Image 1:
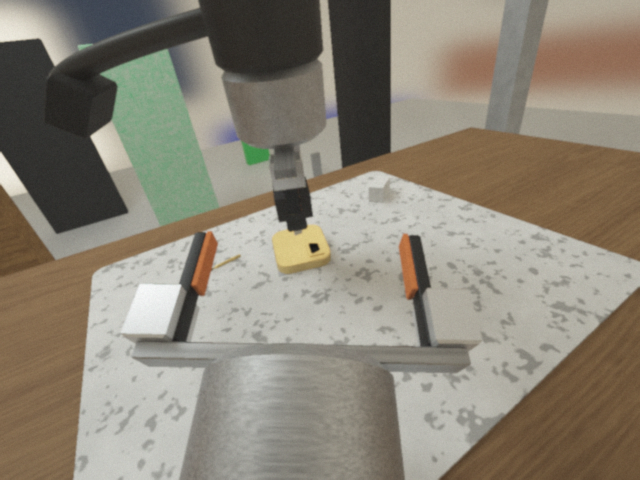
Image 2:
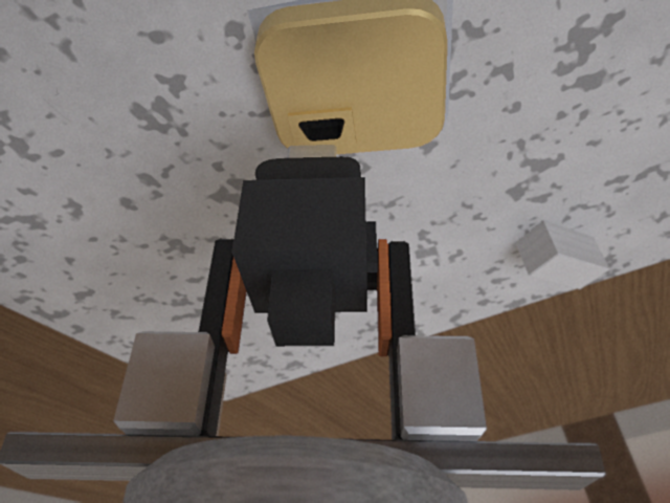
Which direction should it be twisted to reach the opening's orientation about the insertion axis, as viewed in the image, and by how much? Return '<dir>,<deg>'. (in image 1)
counterclockwise,4.3

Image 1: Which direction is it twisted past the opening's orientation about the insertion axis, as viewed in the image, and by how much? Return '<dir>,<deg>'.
clockwise,4.3

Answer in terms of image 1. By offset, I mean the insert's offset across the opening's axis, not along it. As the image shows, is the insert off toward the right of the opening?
No

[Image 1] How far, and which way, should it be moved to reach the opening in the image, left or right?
13 mm right

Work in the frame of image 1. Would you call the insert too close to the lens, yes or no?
Yes

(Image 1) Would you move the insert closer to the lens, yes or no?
No

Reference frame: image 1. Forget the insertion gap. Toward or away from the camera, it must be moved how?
Away from the camera
